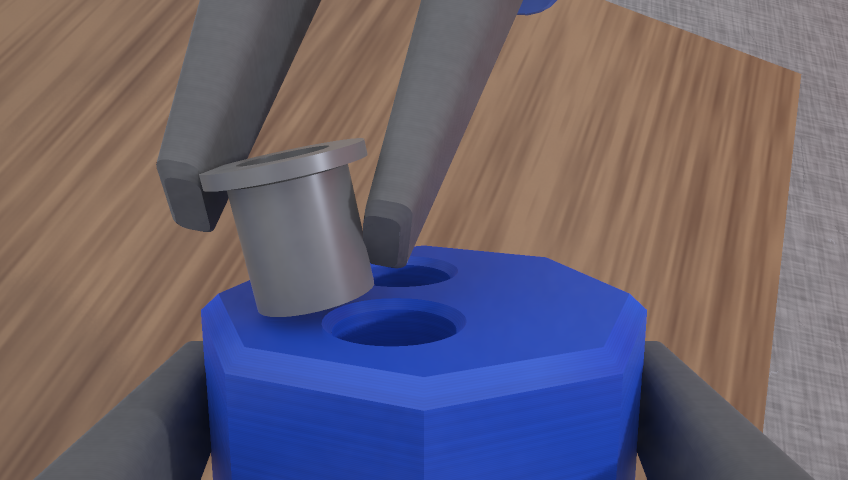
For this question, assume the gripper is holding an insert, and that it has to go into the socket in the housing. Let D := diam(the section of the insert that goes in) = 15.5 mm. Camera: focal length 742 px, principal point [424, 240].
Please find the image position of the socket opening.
[394, 320]
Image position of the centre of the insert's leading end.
[316, 295]
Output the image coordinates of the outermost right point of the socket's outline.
[456, 318]
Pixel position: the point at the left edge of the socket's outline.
[331, 322]
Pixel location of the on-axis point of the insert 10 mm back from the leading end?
[298, 221]
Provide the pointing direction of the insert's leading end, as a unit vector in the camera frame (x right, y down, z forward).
[0.20, 0.96, 0.21]
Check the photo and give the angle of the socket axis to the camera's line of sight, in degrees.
71
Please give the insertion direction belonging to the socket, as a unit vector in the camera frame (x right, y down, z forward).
[0.00, 0.97, 0.23]
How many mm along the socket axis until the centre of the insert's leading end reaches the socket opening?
2 mm
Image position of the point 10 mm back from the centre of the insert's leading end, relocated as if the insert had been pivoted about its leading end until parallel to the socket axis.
[313, 220]
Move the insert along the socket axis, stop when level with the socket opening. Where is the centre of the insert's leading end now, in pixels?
[317, 312]
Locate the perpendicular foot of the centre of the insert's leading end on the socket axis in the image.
[394, 302]
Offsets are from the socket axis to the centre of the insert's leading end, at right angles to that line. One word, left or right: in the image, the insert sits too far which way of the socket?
left
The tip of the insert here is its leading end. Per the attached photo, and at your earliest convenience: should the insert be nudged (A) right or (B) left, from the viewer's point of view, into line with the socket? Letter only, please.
A
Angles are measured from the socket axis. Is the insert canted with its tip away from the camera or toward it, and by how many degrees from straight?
Tip toward the camera, 2°
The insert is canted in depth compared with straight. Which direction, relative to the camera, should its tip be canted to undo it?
Away from the camera
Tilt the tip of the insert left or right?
Left
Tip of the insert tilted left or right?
Right
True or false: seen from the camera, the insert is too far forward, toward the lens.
False
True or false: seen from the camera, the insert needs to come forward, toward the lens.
True
